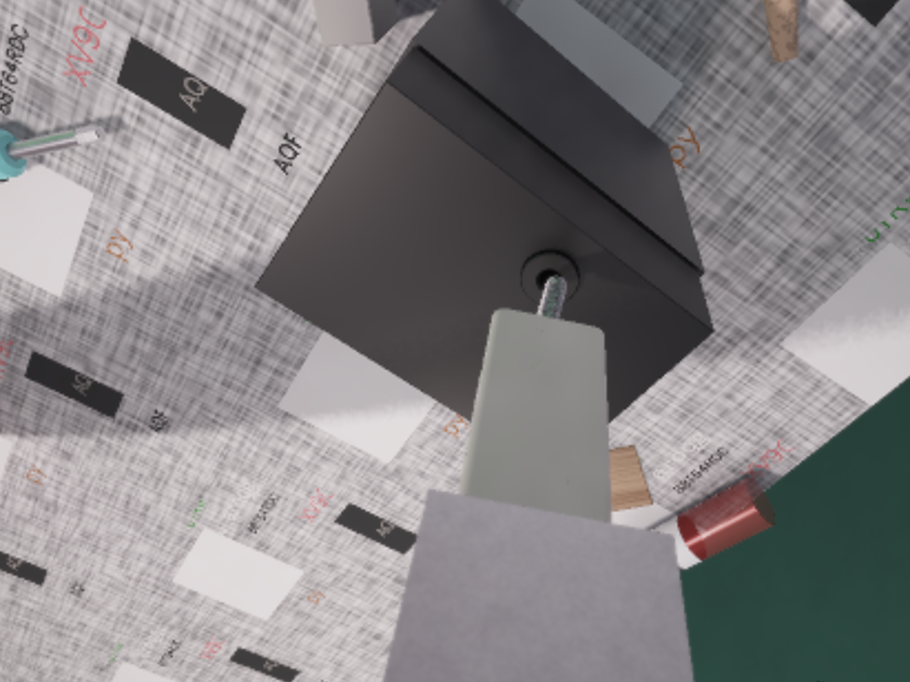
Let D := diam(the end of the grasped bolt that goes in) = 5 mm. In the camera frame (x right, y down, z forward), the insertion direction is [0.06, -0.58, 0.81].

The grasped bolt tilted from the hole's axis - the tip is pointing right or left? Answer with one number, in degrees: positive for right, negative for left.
6
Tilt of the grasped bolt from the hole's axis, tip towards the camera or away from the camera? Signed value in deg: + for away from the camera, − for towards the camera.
1
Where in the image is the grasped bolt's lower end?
(556, 284)
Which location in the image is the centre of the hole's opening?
(549, 281)
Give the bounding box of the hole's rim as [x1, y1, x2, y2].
[538, 270, 561, 290]
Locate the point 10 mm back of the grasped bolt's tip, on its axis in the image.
(551, 304)
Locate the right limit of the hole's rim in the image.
(561, 281)
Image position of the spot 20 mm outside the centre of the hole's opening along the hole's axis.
(546, 324)
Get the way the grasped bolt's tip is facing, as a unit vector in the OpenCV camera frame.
[0.17, -0.55, 0.82]
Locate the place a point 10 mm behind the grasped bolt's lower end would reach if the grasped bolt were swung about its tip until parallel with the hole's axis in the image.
(555, 305)
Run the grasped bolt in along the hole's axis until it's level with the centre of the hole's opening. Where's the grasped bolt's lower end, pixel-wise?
(557, 275)
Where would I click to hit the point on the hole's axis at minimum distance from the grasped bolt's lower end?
(549, 290)
